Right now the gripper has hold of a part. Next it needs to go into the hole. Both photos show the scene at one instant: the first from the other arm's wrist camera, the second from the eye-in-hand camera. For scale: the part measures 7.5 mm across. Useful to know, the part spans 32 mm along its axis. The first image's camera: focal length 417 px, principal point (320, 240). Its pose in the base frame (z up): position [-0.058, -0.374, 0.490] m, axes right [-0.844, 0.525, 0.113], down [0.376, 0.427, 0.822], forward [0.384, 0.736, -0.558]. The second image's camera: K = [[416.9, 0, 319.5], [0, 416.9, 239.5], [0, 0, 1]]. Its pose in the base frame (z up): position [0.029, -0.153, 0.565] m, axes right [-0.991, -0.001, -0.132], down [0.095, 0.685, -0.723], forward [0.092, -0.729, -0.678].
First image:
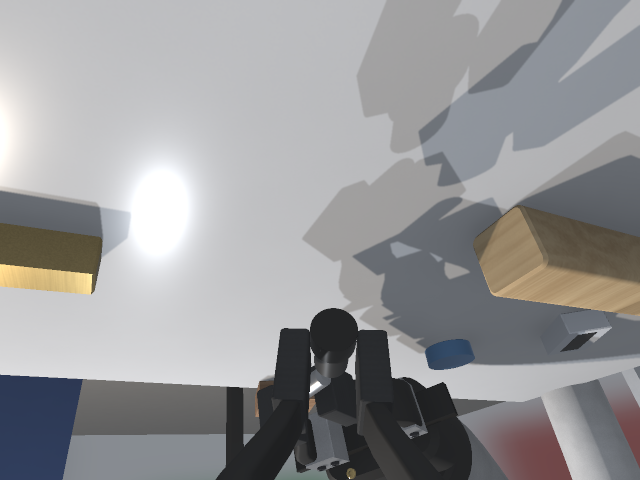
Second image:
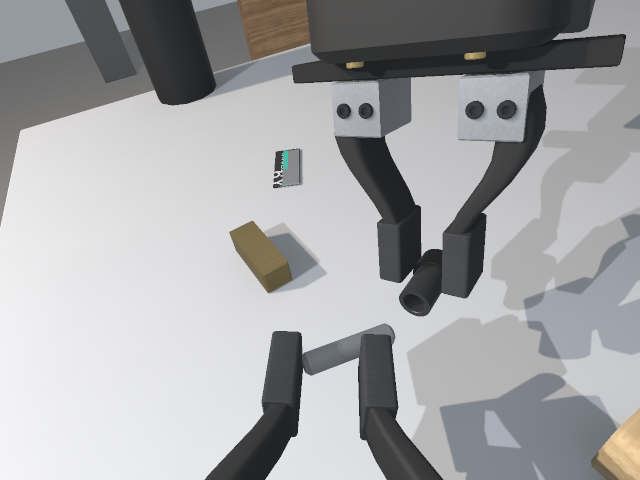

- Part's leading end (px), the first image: (325, 374)

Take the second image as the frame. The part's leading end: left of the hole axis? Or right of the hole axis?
Left

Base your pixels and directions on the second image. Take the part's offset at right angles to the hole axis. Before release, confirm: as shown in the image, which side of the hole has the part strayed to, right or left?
Left
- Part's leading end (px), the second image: (391, 332)

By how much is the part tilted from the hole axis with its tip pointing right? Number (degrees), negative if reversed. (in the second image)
32

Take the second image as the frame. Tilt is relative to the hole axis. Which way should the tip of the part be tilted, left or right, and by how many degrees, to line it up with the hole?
Left, 32 degrees
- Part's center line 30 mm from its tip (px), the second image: (309, 363)
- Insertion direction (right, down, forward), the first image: [0.02, -0.64, -0.77]
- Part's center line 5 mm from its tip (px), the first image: (317, 380)
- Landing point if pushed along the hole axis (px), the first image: (326, 358)
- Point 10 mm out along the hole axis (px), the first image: (329, 372)

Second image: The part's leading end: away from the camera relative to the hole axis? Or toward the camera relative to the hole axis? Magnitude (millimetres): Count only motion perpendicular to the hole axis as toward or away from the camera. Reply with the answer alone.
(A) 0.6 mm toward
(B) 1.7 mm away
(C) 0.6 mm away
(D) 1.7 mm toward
B

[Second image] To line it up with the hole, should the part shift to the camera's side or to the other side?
the camera's side

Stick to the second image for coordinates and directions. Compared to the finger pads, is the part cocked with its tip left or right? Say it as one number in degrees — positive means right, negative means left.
65
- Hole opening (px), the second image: (414, 303)
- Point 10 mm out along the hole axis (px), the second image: (401, 322)
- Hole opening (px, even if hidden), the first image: (330, 361)
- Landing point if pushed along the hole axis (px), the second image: (410, 304)

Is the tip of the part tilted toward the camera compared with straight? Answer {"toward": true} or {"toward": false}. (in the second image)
{"toward": true}

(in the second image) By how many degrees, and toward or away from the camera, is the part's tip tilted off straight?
10 degrees, toward the camera.
